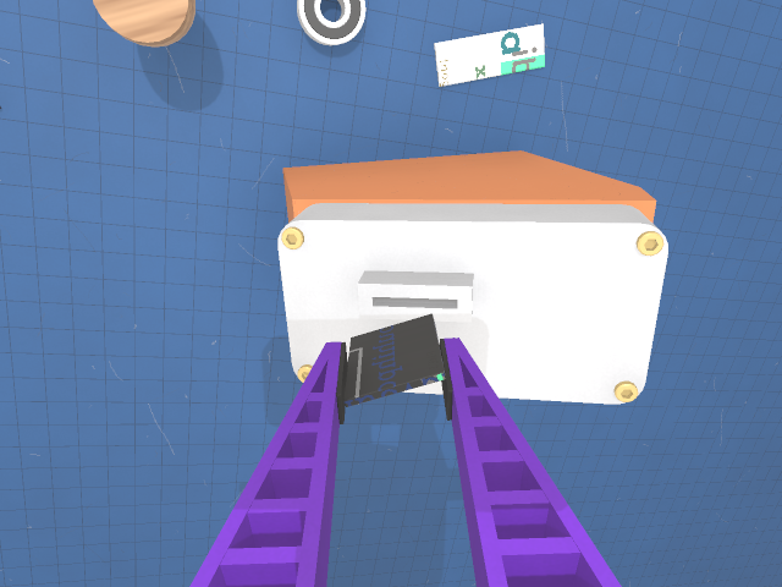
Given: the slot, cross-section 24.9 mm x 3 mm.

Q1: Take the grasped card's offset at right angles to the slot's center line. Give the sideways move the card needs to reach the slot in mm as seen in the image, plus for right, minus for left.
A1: +3.9 mm
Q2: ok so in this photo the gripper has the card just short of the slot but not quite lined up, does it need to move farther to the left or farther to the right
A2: farther to the right
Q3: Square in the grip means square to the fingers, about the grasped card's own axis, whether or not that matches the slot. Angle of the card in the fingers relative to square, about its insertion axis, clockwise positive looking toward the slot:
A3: -16.0°
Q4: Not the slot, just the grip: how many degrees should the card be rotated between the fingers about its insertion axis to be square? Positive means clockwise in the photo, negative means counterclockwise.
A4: 16.0°
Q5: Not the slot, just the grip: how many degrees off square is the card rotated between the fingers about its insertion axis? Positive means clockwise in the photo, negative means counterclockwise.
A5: -16.0°
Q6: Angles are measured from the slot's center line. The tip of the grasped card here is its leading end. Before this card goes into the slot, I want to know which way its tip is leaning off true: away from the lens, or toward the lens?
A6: Away from the lens
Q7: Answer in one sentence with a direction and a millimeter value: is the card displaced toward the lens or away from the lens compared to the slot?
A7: It is displaced 5.7 mm away from the lens.
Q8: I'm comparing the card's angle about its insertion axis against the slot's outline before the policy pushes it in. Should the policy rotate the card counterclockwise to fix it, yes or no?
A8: No.
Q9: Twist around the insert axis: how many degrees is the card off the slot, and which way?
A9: 16.0°, counterclockwise
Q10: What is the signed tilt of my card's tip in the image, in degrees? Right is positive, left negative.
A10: -8.9°
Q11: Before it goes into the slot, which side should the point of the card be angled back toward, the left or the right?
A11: It should be angled back toward the right.
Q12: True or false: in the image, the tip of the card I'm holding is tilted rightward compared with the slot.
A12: False
